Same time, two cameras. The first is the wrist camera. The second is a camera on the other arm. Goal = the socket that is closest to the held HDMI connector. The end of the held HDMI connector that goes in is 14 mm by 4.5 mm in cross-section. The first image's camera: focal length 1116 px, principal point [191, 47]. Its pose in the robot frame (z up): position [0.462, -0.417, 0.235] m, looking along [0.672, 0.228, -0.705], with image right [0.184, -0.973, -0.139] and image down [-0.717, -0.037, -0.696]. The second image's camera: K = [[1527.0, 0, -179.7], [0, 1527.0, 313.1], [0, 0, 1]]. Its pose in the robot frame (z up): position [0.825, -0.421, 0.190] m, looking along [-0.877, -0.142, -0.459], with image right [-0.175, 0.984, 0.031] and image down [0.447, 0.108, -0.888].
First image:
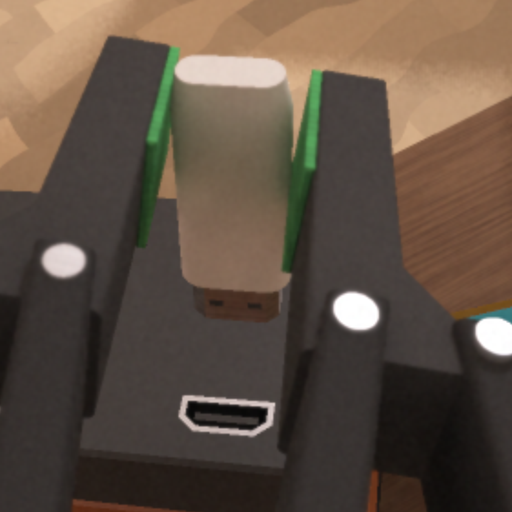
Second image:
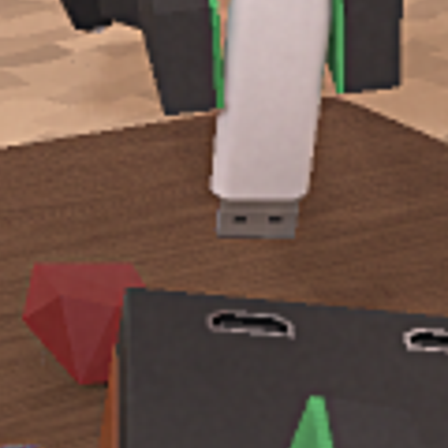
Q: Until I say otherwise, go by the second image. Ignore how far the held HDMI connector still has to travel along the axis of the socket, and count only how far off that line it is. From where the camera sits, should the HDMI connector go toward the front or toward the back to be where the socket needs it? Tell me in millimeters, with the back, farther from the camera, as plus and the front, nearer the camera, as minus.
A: +4.8 mm

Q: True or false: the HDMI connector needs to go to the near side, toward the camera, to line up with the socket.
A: False

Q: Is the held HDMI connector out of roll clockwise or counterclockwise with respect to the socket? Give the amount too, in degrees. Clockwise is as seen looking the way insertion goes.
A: 2 degrees counterclockwise

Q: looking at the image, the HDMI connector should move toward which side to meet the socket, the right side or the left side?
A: the right side
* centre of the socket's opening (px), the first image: [225, 416]
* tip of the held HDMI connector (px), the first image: [237, 310]
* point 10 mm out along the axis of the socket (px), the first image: [220, 380]
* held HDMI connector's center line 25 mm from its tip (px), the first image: [234, 203]
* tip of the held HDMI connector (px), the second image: [253, 232]
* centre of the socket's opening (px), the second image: [249, 323]
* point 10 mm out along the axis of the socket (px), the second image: [258, 281]
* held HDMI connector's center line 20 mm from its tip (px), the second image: [265, 137]
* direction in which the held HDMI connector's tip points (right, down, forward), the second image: [0.06, 0.82, 0.57]
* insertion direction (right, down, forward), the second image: [-0.01, 0.81, 0.58]
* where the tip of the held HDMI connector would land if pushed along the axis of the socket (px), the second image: [233, 333]
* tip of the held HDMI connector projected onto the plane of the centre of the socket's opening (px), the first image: [249, 396]

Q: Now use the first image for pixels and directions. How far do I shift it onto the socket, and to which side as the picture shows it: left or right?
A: 4.5 mm to the left

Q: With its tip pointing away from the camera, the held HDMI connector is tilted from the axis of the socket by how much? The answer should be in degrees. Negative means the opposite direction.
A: +1
